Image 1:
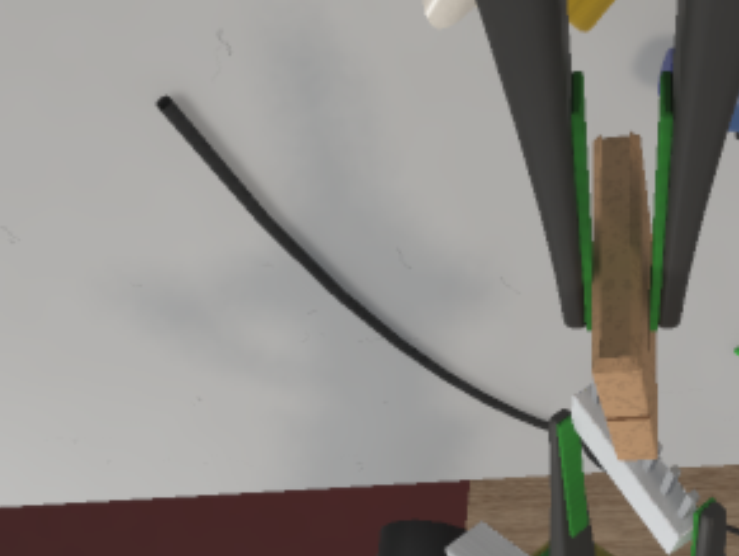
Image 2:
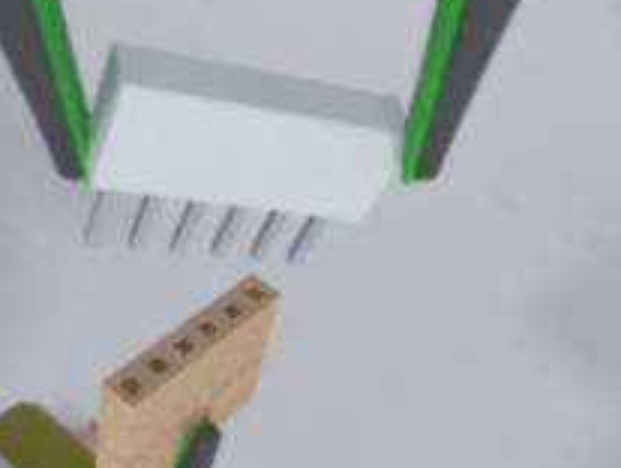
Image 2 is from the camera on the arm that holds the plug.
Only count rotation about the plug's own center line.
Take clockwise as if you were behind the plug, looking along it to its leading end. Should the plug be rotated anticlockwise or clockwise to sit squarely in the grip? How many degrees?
Clockwise, 13 deg
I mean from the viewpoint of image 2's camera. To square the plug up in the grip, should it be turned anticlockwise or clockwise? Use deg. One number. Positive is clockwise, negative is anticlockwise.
13
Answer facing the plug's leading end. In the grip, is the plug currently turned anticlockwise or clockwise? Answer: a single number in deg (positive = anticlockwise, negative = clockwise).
-13
